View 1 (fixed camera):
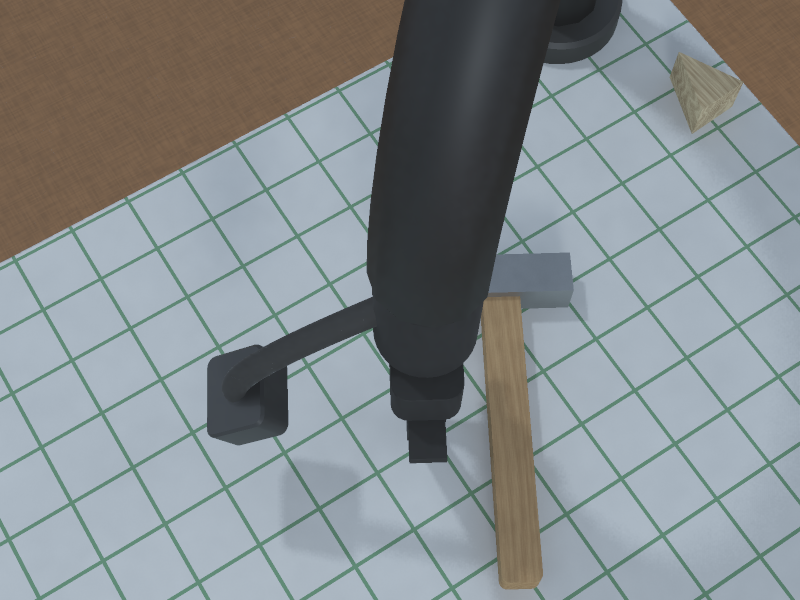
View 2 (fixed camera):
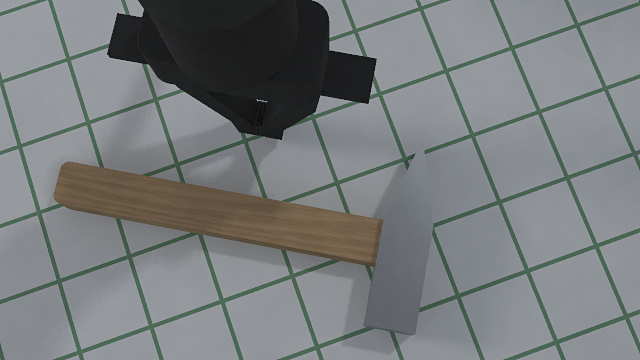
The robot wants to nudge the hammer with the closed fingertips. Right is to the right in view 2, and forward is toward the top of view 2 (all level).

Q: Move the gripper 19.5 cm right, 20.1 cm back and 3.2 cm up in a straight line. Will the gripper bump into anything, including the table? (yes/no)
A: yes
